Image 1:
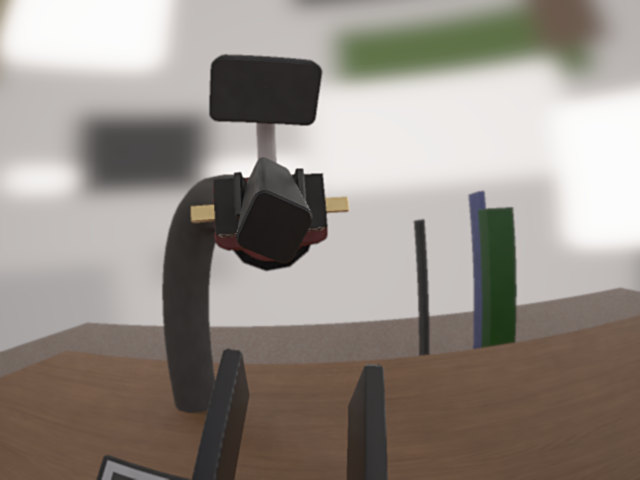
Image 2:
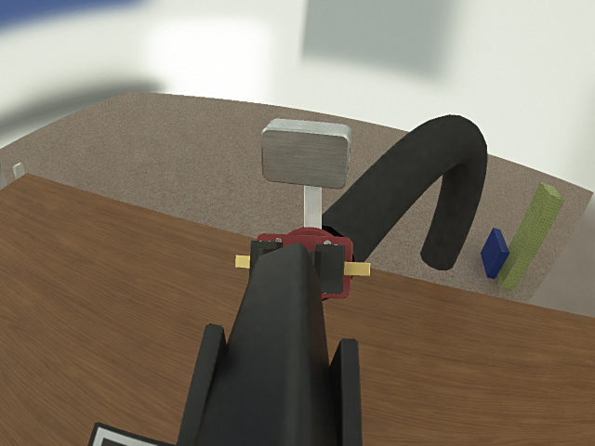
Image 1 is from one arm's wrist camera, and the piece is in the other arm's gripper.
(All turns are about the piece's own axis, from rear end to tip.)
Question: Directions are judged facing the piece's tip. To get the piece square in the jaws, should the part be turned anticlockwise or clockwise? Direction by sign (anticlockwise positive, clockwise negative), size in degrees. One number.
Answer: 28
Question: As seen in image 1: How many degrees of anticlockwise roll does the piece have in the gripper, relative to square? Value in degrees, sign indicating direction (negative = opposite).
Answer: -28
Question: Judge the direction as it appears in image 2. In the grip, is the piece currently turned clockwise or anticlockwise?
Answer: anticlockwise
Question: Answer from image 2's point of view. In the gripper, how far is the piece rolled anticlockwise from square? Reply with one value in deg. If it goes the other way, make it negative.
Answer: 28
